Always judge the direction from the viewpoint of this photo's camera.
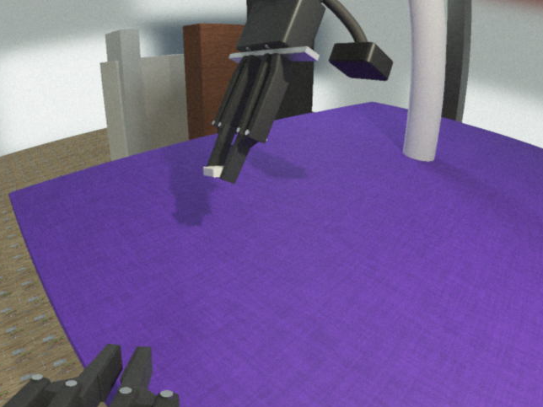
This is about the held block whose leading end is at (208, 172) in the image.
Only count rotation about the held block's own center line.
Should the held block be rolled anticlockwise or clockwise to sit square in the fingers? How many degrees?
11 deg clockwise
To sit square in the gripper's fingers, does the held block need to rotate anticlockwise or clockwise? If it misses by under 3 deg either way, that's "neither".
clockwise
